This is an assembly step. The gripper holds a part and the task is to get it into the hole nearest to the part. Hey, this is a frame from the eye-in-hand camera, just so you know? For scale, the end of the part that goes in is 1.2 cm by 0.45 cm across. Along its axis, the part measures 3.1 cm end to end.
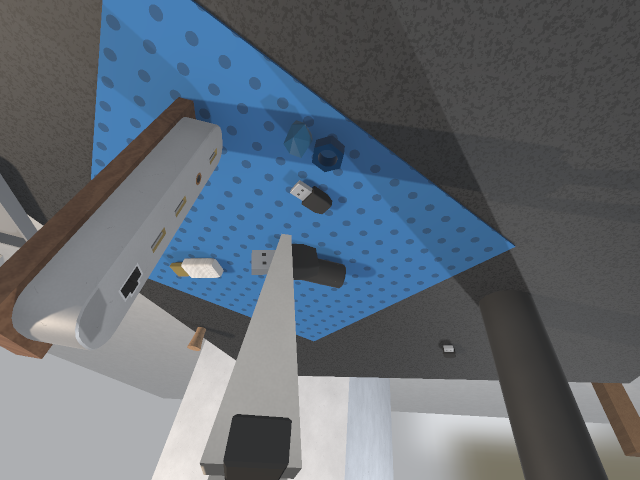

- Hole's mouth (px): (158, 239)
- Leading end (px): (251, 262)
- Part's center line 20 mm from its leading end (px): (294, 261)
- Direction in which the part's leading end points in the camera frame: [-0.97, -0.01, -0.23]
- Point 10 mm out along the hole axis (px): (180, 244)
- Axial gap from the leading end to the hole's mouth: 43.5 mm
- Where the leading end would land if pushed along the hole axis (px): (156, 241)
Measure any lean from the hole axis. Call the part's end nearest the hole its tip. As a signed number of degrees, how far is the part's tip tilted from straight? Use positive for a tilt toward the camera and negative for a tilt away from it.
+6.8°
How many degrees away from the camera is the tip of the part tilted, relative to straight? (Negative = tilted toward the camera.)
-6.8°
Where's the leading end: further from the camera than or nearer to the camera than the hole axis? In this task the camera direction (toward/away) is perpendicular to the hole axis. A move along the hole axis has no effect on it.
Nearer
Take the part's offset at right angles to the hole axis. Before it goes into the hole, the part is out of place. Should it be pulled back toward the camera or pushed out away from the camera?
Pushed out
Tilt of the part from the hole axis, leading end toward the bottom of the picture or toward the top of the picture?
Down
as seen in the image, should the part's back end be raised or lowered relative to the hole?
it should be lowered.
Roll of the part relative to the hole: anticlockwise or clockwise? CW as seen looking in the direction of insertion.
Clockwise
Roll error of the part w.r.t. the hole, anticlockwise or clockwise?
Clockwise
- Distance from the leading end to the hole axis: 2.2 mm
